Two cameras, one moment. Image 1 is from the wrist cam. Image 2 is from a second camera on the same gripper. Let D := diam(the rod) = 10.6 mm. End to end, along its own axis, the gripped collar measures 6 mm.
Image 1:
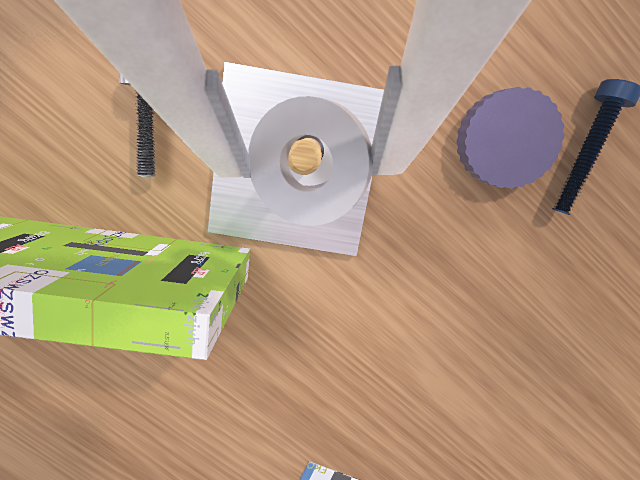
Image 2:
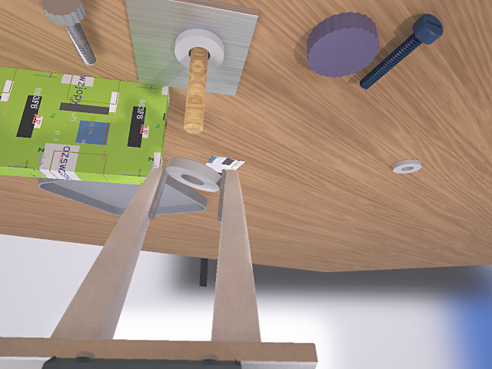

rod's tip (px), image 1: (303, 157)
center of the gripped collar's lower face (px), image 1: (313, 161)
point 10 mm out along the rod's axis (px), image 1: (302, 159)
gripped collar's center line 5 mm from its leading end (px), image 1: (306, 163)
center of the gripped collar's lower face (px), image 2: (196, 170)
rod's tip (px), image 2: (193, 131)
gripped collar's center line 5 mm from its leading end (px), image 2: (192, 178)
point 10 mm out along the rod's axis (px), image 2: (191, 147)
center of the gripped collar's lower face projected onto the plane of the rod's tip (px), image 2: (199, 130)
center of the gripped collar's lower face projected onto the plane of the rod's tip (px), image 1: (314, 156)
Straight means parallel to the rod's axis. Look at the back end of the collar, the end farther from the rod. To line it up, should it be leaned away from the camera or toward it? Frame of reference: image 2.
Toward it
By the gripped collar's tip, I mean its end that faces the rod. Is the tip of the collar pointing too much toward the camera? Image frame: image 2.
Yes
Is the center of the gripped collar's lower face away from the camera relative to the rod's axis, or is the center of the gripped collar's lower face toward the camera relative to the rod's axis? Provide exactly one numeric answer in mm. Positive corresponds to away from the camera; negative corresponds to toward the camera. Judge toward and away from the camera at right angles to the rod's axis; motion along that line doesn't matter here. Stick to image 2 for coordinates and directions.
-1
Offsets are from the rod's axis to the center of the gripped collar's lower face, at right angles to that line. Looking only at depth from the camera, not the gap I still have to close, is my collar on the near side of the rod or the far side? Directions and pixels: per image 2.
It's on the near side.
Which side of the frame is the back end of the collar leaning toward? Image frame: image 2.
Left
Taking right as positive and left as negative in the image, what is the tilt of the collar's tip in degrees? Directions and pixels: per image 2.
16.4°
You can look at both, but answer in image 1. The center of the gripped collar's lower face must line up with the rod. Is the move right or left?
left
